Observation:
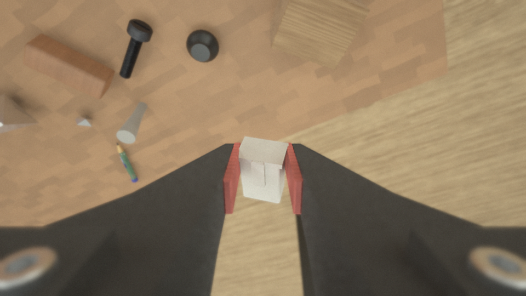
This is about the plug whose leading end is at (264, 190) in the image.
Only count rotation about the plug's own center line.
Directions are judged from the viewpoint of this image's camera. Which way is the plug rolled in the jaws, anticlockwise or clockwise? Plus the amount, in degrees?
clockwise, 15 degrees
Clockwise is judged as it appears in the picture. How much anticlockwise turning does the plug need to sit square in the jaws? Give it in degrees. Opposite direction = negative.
15
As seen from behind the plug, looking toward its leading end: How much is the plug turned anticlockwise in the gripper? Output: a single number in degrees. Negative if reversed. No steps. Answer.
-15
